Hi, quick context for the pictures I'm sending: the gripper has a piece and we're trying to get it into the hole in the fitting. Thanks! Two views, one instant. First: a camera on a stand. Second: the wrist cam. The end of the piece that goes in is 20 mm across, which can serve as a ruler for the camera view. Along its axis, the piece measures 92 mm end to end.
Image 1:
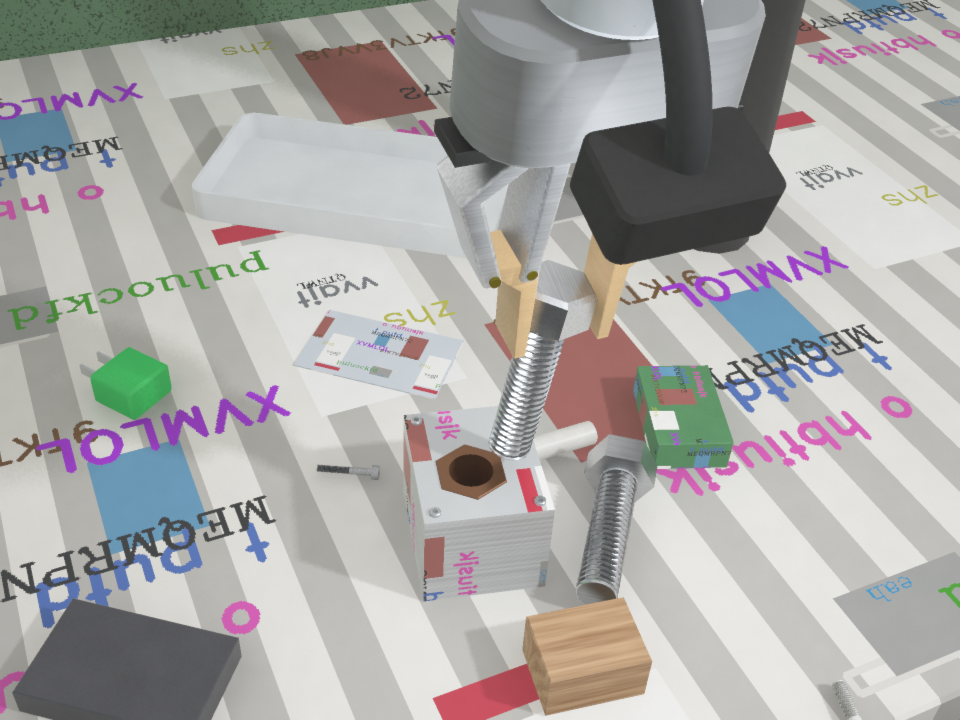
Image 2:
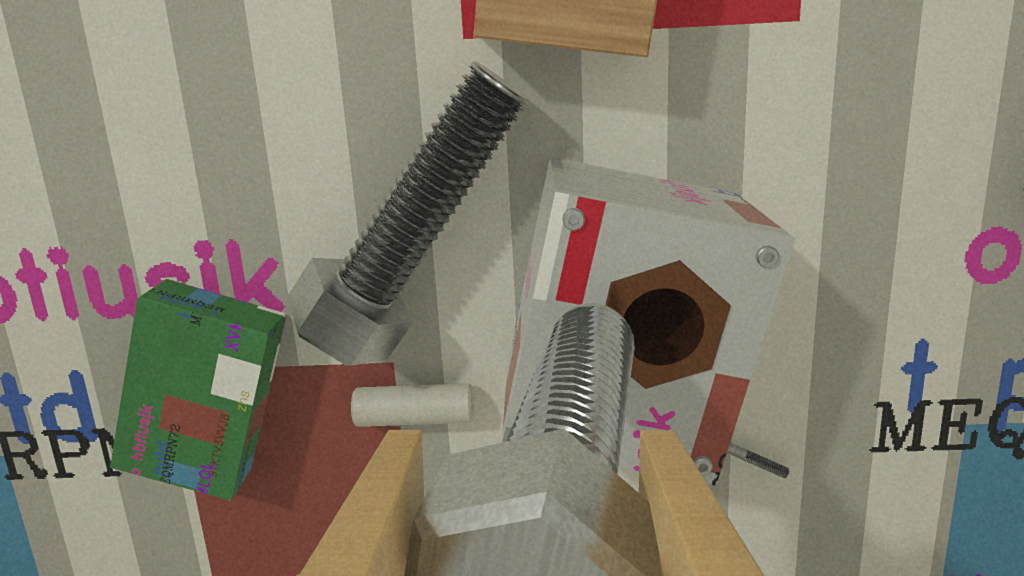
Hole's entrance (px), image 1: [471, 470]
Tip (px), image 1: [508, 447]
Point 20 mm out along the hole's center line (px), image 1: [472, 439]
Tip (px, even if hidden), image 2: [592, 340]
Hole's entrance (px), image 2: [662, 327]
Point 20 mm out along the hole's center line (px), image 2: [677, 360]
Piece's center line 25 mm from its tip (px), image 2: [580, 386]
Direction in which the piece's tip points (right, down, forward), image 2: [0.20, -0.32, 0.93]
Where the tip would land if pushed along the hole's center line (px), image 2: [589, 326]
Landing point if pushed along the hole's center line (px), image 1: [507, 461]
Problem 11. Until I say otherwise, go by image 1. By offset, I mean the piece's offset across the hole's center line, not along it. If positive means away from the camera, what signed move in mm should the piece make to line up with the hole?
-7.3 mm
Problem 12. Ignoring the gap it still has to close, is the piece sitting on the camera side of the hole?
No
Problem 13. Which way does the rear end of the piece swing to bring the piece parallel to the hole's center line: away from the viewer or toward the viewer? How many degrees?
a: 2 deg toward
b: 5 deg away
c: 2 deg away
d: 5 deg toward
d
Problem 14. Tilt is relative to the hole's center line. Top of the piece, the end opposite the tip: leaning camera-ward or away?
Away
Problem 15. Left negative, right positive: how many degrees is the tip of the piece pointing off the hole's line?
-9°
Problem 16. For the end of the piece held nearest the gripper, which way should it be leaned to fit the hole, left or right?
left
